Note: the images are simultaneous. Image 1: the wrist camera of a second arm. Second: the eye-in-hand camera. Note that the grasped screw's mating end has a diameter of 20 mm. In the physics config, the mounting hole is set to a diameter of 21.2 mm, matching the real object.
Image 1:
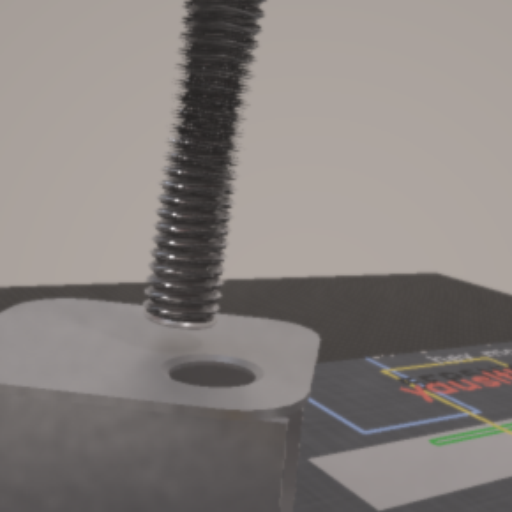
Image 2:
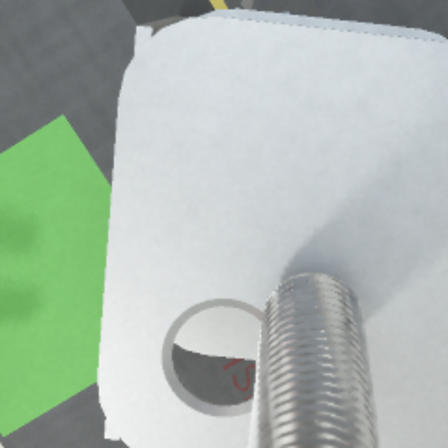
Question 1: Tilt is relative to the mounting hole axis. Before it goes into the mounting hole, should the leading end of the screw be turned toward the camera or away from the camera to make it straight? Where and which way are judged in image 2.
away
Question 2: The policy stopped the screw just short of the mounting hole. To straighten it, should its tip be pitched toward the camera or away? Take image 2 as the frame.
Its tip should be pitched away from the camera.
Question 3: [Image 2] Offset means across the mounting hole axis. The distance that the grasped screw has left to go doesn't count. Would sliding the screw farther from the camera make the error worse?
No
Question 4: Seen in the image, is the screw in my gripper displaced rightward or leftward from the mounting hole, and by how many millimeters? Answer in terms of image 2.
Rightward, 17 mm
